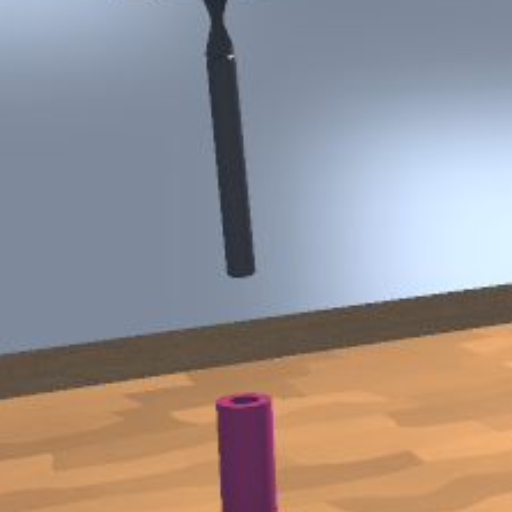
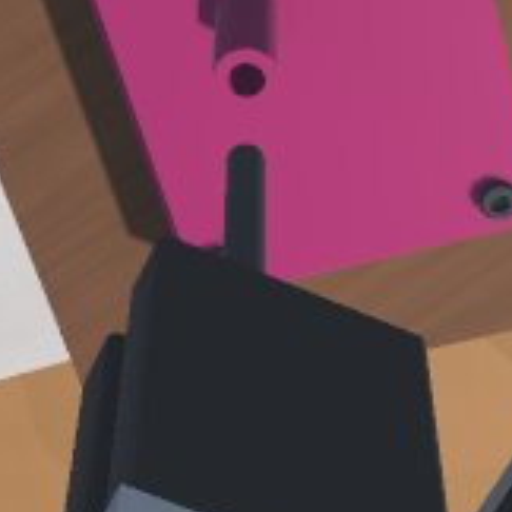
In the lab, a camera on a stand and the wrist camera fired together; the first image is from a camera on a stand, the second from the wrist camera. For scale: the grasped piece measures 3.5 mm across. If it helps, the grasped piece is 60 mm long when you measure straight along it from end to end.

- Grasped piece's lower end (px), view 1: [241, 275]
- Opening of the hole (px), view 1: [243, 400]
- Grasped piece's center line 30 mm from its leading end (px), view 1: [217, 29]
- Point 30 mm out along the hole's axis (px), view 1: [231, 156]
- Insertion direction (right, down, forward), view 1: [0.04, 0.99, 0.12]
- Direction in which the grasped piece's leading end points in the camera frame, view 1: [0.09, 0.99, 0.11]
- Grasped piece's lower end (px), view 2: [245, 159]
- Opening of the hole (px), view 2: [246, 80]
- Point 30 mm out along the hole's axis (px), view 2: [242, 236]
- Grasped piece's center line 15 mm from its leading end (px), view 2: [244, 236]
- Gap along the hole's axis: 0.0155 m
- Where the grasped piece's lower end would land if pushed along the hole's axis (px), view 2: [247, 84]
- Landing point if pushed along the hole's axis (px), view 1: [247, 399]
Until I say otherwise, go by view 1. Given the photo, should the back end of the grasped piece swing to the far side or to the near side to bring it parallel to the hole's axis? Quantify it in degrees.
Near side, 1 degree
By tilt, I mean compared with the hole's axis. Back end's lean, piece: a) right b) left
b
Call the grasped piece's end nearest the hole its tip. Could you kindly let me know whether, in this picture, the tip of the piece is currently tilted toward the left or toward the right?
The tip is tilted toward the right.
